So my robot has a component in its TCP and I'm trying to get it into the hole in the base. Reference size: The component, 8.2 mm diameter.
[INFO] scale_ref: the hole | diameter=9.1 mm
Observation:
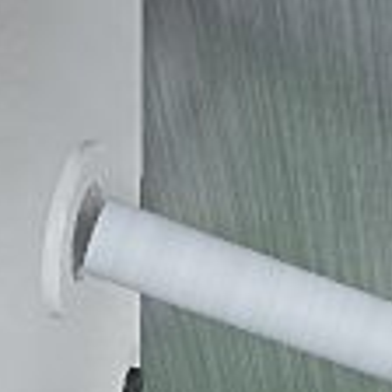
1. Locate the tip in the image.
[96, 234]
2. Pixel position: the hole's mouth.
[87, 232]
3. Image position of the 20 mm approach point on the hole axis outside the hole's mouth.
[282, 273]
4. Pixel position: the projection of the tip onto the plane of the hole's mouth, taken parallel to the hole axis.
[87, 232]
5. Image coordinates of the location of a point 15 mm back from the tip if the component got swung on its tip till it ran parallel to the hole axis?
[243, 265]
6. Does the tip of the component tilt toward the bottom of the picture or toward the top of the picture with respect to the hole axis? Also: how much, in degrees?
9° up
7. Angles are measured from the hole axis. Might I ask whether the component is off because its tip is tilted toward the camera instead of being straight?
Yes
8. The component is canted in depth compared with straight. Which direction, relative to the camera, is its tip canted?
Toward the camera
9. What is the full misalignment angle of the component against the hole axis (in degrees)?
12
